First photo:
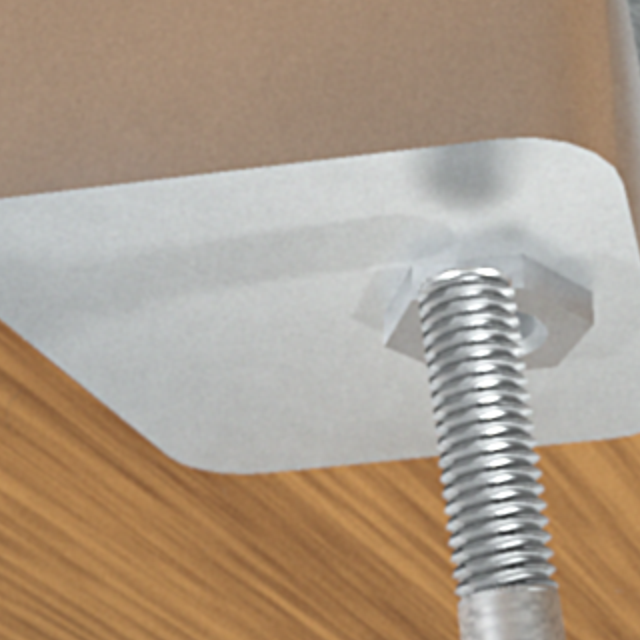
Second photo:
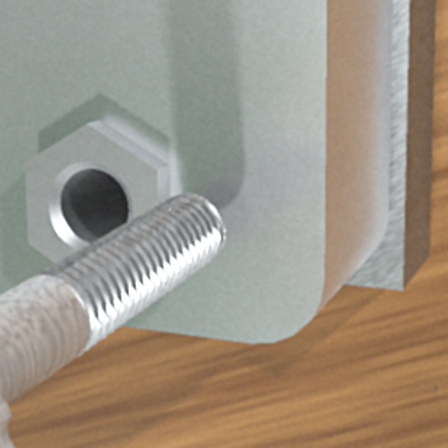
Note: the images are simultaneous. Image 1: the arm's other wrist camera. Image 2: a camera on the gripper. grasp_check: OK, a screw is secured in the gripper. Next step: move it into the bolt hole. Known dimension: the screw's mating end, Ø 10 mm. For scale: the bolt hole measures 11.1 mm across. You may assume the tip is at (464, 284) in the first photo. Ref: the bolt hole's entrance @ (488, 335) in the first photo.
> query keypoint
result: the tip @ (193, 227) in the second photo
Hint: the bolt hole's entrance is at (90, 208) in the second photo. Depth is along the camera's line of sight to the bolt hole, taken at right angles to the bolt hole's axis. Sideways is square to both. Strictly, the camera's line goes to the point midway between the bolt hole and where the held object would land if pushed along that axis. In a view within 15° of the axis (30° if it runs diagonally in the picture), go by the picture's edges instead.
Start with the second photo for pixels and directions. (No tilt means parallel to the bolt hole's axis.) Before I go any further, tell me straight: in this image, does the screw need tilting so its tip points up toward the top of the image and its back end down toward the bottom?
No

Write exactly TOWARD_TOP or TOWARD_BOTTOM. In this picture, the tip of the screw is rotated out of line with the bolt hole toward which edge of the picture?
TOWARD_TOP

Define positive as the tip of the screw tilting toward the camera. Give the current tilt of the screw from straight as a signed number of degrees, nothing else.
7.5

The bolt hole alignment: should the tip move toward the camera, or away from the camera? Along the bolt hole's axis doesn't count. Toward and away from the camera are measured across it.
Away

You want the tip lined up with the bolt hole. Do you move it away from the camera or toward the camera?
Away
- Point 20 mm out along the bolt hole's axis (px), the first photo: (492, 502)
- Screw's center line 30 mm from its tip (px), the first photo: (504, 572)
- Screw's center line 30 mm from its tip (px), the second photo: (66, 309)
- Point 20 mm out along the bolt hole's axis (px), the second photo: (15, 240)
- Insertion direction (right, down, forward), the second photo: [0.46, -0.17, 0.87]
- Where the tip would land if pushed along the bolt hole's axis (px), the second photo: (199, 224)
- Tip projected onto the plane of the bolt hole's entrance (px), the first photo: (464, 266)

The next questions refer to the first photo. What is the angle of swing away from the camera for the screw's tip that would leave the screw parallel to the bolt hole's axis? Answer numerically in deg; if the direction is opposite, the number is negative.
4.5
